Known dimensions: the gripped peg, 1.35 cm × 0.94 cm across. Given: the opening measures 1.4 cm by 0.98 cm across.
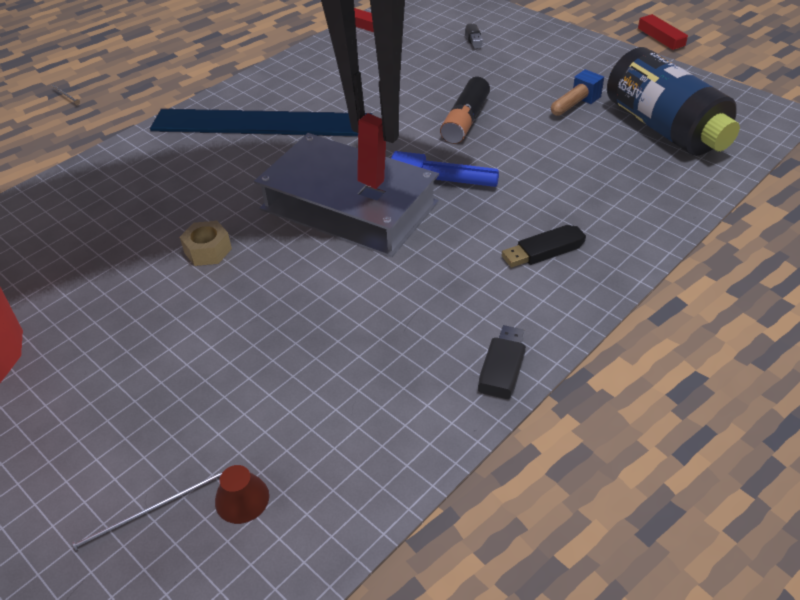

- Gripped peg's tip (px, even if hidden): (370, 182)
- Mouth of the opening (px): (371, 192)
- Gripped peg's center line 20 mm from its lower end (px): (371, 156)
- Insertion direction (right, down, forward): [0.04, 0.70, 0.71]
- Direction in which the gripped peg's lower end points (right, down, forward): [-0.06, 0.66, 0.75]
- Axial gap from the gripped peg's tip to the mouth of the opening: 8 mm
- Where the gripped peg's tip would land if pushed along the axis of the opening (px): (371, 192)
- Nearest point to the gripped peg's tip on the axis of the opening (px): (370, 182)

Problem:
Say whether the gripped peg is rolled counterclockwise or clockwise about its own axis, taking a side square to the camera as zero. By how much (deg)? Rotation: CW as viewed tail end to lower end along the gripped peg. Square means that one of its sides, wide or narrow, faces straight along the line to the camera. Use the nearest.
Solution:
31.9 deg clockwise

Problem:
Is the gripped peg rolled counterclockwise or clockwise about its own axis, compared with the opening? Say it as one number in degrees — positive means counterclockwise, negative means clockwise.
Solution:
-1.9

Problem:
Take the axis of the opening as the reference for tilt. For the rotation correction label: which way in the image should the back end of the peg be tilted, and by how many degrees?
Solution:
Left, 5.1°

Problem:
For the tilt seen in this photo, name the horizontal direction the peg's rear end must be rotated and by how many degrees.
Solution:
Left, 5.1°

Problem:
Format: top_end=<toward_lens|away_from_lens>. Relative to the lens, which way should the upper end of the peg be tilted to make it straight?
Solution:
top_end=away_from_lens
